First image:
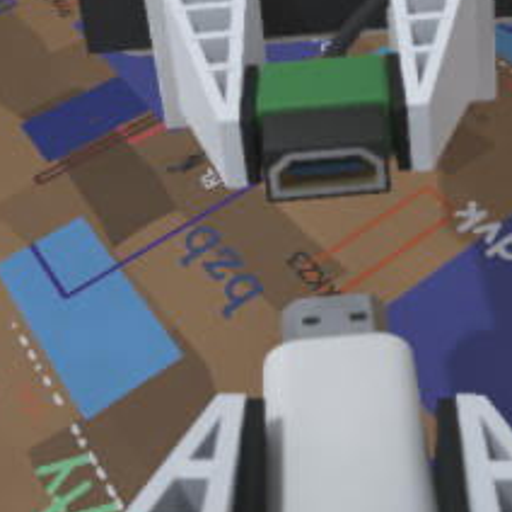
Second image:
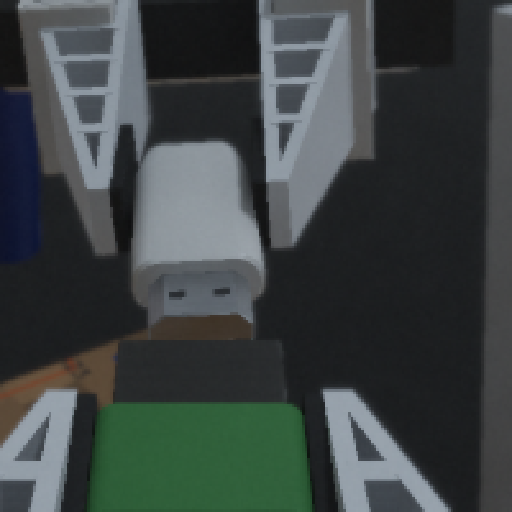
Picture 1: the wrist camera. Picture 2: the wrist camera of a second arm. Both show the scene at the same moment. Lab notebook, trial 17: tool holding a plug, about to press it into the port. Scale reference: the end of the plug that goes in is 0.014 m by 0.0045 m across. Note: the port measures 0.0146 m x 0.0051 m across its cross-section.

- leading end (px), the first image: (333,307)
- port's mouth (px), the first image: (326,172)
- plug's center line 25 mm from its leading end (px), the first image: (348,472)
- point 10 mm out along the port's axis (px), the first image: (328,214)
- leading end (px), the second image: (201,328)
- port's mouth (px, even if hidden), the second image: (199,372)
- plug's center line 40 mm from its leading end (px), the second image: (191,166)
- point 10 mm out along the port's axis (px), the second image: (199,311)
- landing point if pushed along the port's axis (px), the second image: (201,436)
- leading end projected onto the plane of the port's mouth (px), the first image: (330,224)
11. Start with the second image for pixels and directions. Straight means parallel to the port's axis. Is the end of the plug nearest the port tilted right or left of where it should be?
right
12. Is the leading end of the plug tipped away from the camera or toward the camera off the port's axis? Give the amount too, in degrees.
toward, 2°
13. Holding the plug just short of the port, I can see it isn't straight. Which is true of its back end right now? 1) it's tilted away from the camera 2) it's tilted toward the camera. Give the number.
1
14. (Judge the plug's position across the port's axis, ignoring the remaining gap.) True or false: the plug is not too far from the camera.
False
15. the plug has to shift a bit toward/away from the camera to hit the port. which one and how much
toward, 9.3 mm
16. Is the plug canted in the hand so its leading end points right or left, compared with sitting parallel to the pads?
right
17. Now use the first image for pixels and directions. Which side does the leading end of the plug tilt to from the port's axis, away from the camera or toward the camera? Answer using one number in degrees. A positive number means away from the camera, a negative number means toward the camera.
-2
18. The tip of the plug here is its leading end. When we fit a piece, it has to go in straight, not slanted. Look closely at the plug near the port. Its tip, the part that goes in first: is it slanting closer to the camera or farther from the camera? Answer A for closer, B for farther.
A
